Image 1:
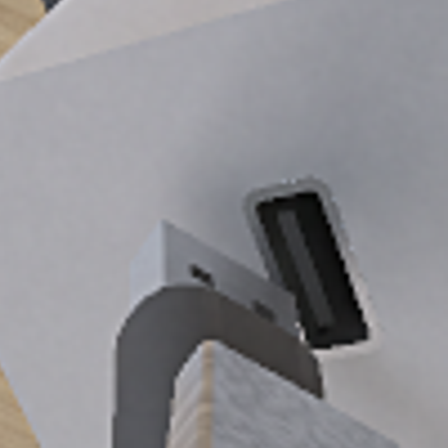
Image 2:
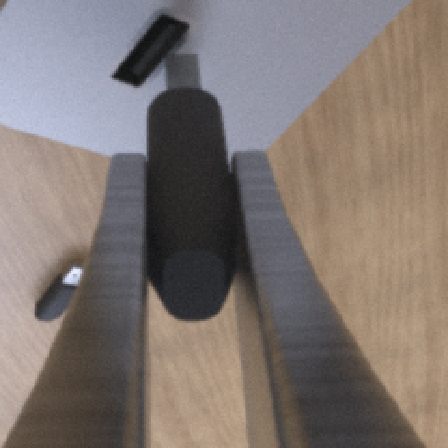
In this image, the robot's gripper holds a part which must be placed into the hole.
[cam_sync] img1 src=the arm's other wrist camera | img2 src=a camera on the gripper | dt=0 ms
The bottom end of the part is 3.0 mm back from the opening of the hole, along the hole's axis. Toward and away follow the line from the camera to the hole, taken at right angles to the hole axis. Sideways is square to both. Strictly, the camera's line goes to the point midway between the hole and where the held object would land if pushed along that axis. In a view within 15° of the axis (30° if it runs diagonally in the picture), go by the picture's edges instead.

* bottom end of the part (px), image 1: (213, 279)
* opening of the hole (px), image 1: (314, 272)
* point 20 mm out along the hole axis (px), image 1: (229, 417)
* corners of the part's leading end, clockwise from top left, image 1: (161, 216), (296, 295), (263, 339), (129, 263)
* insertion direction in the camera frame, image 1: [0.32, -0.63, 0.71]
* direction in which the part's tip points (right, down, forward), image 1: [-0.03, -0.63, 0.77]
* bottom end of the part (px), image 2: (181, 91)
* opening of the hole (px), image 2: (149, 51)
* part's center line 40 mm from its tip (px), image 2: (193, 269)
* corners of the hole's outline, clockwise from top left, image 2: (161, 12), (192, 24), (139, 88), (109, 77)
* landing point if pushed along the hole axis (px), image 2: (176, 77)
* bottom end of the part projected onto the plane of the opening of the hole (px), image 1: (226, 260)
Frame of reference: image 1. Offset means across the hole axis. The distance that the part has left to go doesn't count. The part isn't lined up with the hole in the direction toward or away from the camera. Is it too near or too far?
Too far
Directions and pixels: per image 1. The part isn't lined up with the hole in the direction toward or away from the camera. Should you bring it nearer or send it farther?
Nearer
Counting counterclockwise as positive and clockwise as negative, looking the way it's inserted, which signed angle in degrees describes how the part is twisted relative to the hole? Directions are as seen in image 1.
34.6°
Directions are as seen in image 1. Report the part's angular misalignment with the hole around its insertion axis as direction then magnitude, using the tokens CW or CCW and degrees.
CCW 34.6
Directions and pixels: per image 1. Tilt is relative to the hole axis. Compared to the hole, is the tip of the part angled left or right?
Left.
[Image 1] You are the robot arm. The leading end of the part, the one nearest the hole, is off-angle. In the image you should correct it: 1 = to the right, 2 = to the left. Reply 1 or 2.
1
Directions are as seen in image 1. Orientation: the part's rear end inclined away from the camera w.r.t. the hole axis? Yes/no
no
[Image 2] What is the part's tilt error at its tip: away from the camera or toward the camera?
The tip is off by 19.1° away from the camera.
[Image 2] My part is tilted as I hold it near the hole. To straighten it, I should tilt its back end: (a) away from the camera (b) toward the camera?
a
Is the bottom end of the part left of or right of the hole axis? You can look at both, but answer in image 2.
right
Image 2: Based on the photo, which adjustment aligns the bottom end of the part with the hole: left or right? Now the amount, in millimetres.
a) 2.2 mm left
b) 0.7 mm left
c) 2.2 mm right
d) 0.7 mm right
a
